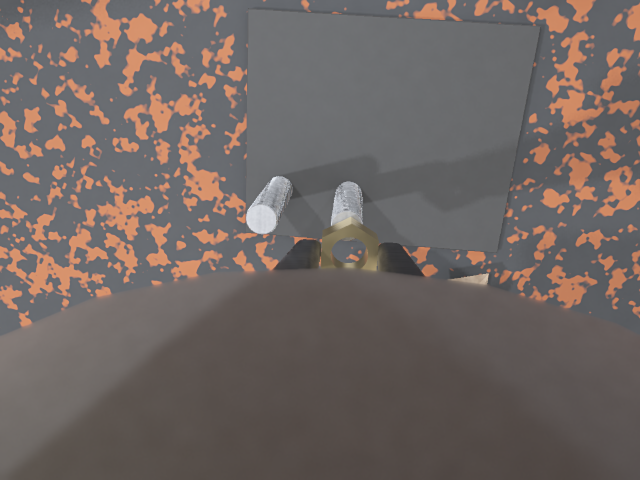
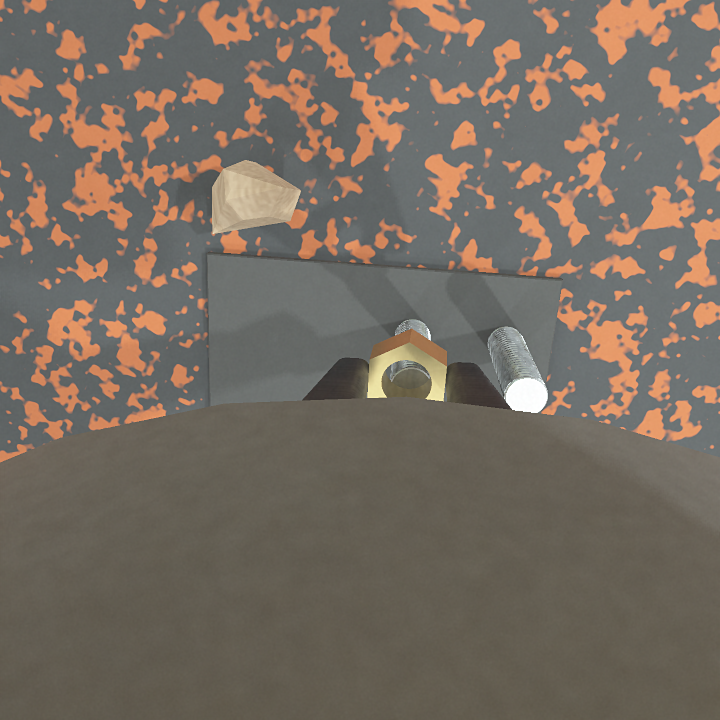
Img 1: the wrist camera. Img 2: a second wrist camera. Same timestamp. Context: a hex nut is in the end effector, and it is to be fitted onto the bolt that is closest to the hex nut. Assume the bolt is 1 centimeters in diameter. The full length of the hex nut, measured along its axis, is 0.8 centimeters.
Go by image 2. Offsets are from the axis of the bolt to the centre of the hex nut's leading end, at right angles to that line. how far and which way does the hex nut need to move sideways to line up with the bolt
0.7 mm right

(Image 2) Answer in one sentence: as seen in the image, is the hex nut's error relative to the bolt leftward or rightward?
Its error is leftward.

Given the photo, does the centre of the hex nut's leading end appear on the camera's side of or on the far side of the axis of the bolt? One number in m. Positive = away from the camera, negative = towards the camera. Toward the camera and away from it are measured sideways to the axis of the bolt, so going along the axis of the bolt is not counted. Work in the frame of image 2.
-0.0057

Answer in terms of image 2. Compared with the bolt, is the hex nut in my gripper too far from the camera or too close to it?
It's too close to the camera.

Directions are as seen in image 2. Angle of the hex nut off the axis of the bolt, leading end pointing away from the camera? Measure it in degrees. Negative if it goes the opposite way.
-3.4

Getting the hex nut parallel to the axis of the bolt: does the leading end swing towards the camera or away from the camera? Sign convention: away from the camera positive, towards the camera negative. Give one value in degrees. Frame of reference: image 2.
3.4
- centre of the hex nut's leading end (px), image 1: (348, 246)
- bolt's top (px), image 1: (346, 226)
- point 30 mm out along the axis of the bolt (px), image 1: (344, 264)
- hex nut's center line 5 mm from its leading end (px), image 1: (348, 251)
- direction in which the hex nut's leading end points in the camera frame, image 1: [0.02, -0.28, 0.96]
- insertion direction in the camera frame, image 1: [0.07, -0.33, 0.94]
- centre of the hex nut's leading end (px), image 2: (408, 367)
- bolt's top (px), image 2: (411, 387)
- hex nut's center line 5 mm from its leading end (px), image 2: (407, 376)
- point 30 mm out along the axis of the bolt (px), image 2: (409, 448)
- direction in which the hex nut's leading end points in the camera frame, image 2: [0.11, -0.39, 0.91]
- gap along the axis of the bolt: 0.0020 m
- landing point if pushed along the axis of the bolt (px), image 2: (408, 364)
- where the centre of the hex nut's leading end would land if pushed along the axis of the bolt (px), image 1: (348, 244)
